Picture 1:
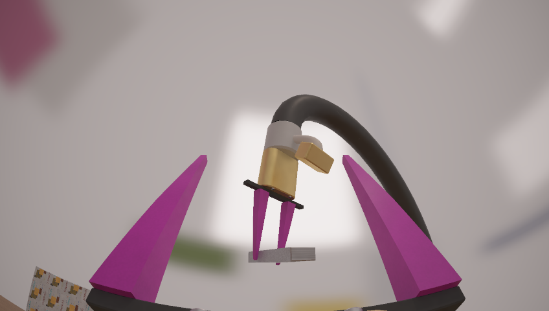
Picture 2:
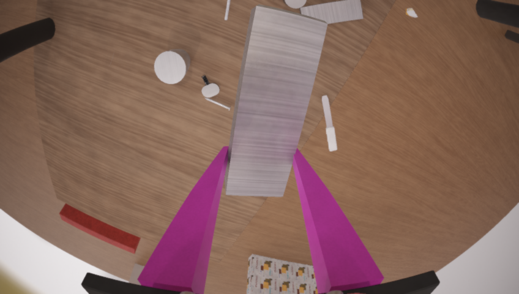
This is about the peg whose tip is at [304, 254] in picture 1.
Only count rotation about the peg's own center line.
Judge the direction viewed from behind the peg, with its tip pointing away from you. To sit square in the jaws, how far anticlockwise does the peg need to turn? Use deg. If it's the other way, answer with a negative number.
9.8

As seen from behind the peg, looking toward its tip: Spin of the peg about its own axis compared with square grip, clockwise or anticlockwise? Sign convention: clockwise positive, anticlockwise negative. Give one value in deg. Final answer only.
9.8

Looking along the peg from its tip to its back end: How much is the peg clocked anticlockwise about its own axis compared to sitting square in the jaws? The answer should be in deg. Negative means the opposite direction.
9.8
